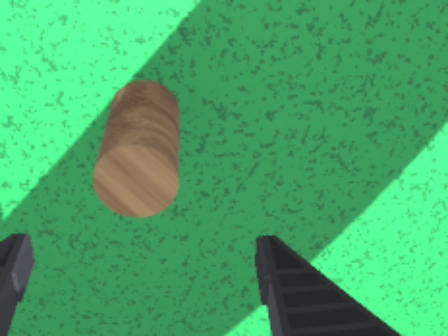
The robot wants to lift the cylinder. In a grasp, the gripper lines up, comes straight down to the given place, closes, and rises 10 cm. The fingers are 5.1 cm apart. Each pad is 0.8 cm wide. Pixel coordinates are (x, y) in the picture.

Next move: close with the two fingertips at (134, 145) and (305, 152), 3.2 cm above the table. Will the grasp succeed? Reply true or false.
false
